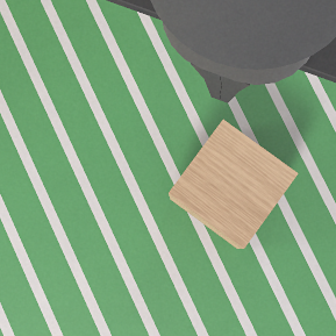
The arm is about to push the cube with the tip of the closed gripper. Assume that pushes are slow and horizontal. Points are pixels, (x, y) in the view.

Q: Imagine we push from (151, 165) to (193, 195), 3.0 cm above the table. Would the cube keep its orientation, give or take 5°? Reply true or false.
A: false
